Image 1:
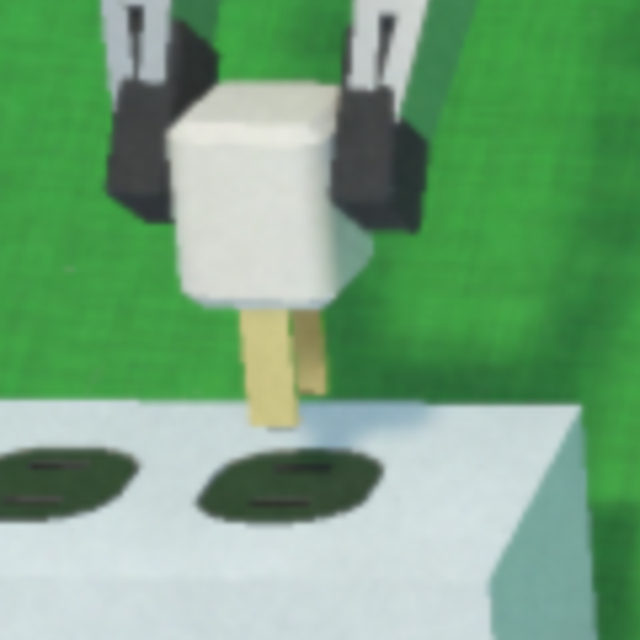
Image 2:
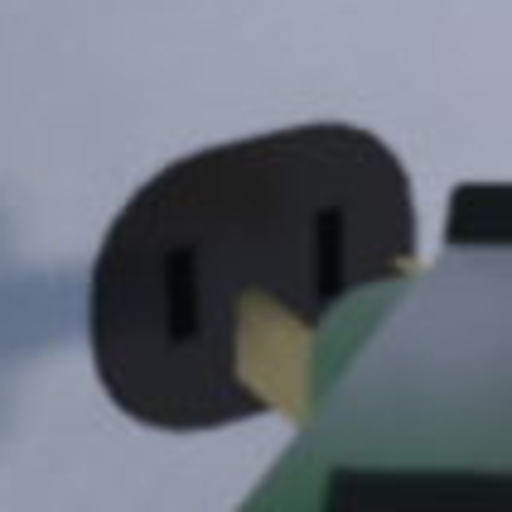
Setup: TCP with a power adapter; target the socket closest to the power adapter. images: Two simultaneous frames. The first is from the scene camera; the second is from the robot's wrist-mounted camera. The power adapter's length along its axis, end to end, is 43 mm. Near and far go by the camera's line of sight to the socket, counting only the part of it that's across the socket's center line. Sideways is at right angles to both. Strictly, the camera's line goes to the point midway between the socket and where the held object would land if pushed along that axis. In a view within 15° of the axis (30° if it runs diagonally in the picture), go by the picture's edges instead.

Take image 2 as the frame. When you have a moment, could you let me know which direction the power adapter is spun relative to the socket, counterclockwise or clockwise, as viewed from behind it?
Clockwise

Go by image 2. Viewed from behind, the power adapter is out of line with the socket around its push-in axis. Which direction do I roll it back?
Counterclockwise

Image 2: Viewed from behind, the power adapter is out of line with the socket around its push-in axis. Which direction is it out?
Clockwise
